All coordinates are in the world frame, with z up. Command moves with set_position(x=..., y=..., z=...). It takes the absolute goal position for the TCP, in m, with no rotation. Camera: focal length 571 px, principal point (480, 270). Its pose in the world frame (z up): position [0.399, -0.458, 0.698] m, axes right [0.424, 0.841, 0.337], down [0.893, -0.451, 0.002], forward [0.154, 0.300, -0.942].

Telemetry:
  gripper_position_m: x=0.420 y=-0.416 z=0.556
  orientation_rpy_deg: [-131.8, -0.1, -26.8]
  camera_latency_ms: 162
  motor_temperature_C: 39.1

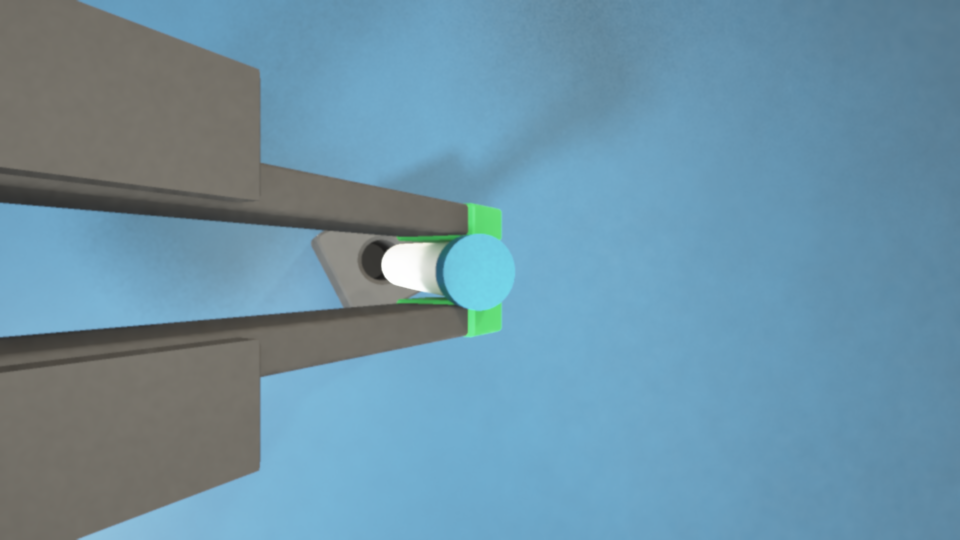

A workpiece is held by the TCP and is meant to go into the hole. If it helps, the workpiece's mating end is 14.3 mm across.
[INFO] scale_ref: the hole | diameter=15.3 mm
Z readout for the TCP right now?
0.556
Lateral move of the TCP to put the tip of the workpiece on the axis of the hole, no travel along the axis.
set_position(x=0.416, y=-0.419, z=0.556)
